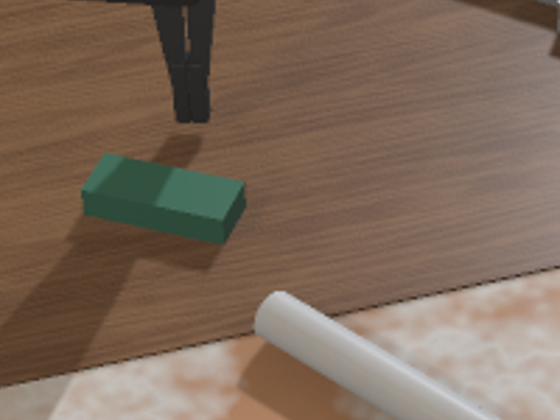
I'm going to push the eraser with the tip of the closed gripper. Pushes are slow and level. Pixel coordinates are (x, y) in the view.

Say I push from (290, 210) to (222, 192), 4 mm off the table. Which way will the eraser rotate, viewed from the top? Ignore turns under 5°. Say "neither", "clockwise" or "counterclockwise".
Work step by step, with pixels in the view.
In the view, it goes mostly left.
The center of mass is at (163, 198).
The push's line passes above the center of mass.
Pushing left, above the center of mass, turns it counterclockwise.
Answer: counterclockwise
